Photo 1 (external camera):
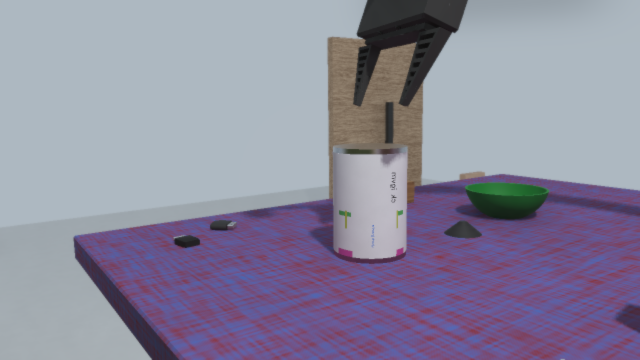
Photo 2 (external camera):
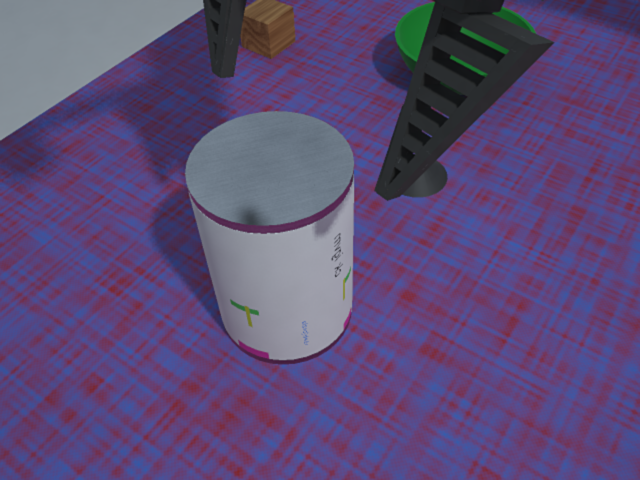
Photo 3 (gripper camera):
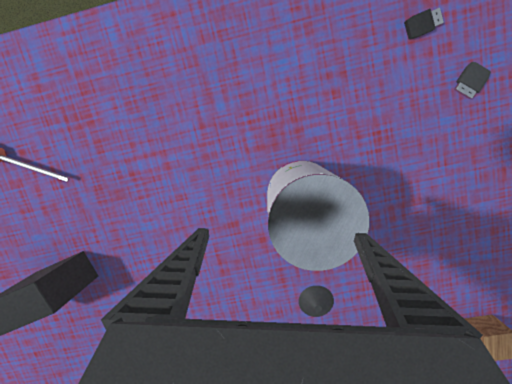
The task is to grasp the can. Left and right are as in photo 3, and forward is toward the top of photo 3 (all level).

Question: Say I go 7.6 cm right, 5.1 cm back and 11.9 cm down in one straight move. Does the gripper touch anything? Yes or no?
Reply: Yes
